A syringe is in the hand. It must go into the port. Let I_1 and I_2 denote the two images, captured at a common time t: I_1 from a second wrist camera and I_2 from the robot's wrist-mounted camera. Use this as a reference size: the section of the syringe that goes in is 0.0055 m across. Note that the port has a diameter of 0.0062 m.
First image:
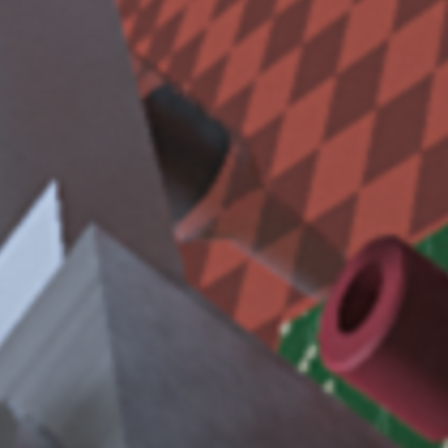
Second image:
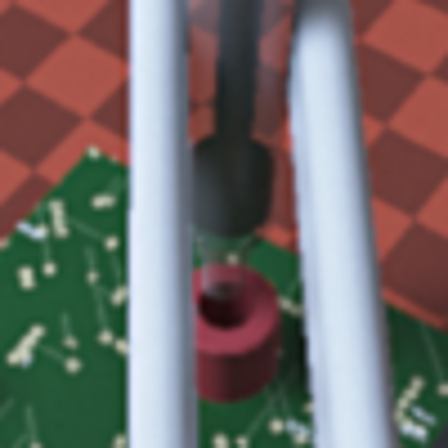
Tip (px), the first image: (329, 275)
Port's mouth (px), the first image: (359, 298)
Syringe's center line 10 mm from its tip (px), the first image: (232, 201)
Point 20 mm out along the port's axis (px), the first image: (159, 155)
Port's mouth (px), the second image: (226, 305)
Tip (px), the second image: (222, 282)
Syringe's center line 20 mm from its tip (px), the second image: (230, 162)
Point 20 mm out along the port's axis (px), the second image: (227, 189)
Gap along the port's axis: 2.4 mm
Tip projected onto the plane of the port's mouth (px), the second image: (222, 295)
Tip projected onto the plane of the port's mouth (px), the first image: (353, 292)

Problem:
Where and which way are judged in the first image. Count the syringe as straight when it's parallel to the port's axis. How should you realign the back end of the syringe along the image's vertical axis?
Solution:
Tilt it down

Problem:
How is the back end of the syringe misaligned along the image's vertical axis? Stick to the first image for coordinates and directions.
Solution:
Tilted up

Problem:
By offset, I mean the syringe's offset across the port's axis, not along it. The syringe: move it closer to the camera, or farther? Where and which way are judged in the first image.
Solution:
Closer

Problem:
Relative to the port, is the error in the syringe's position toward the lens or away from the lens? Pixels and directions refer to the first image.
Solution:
Away from the lens

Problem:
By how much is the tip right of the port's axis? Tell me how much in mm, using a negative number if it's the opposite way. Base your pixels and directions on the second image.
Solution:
-0.4

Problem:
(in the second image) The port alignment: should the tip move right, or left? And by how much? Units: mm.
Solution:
Right, 0.4 mm
